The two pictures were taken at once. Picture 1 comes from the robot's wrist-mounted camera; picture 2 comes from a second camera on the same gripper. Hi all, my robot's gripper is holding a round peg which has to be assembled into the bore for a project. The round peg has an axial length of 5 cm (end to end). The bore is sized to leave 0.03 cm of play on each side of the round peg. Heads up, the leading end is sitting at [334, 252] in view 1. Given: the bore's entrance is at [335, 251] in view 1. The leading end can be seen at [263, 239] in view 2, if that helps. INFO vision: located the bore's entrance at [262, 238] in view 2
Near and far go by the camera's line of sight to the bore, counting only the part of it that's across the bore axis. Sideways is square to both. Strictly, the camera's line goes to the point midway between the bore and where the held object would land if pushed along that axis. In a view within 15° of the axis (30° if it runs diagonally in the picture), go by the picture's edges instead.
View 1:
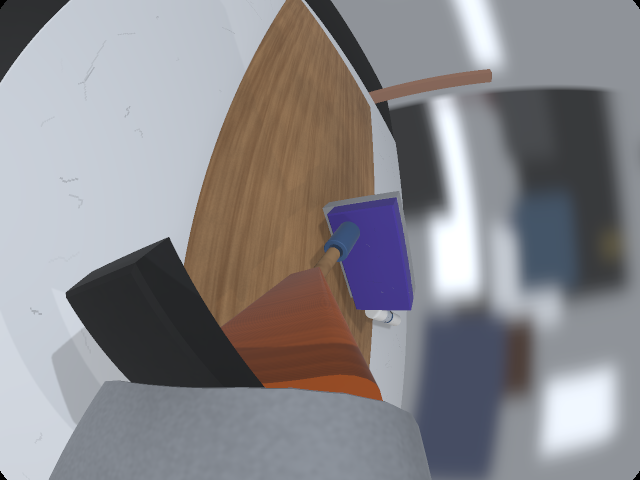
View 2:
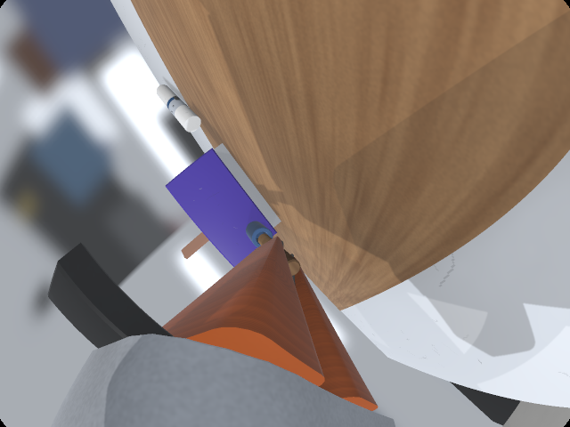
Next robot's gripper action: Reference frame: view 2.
It's lined up and straight, so slide it straight in.
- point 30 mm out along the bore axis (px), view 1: [311, 285]
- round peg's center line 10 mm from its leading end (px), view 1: [326, 262]
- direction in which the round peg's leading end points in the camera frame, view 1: [0.41, -0.46, 0.79]
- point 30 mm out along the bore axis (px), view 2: [276, 252]
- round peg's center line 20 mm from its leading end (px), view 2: [272, 248]
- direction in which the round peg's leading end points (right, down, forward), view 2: [-0.33, -0.13, 0.93]
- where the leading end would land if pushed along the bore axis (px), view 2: [262, 238]
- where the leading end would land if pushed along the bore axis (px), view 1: [335, 251]
